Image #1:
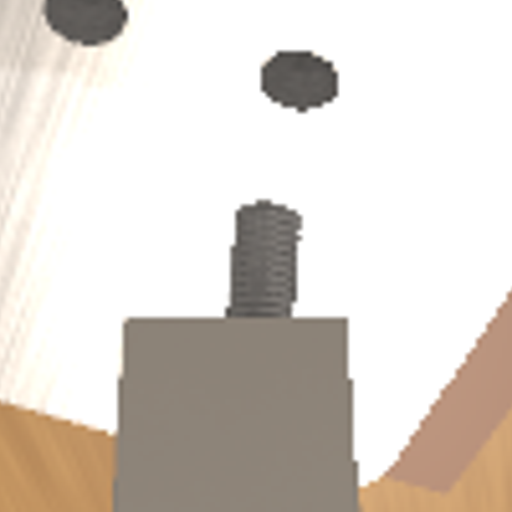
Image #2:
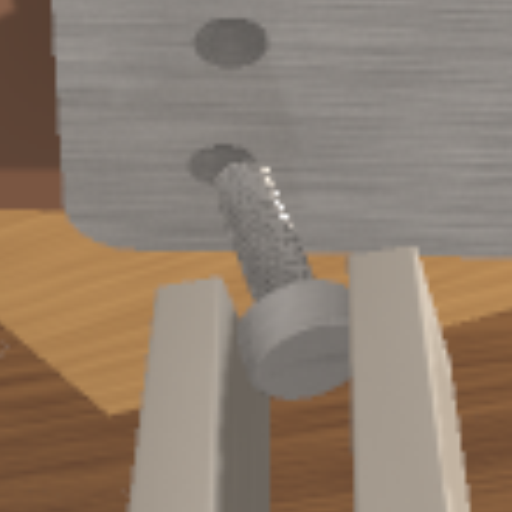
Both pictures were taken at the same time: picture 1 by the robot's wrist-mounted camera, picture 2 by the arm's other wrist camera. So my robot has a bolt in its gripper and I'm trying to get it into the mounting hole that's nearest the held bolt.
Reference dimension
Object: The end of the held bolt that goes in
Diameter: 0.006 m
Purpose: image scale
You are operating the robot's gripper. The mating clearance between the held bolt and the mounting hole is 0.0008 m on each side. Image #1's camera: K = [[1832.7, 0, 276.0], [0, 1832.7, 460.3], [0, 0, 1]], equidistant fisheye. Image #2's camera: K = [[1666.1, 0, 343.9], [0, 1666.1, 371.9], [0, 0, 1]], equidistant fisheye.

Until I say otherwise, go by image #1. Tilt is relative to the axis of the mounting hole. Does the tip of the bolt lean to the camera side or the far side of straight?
It leans to the camera side, by 16.4°.
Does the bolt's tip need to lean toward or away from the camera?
It needs to lean away from the camera.
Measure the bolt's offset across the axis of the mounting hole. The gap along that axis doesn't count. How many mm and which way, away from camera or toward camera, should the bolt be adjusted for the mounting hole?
0.8 mm toward the camera.
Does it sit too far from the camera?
Yes.
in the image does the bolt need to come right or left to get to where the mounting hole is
right
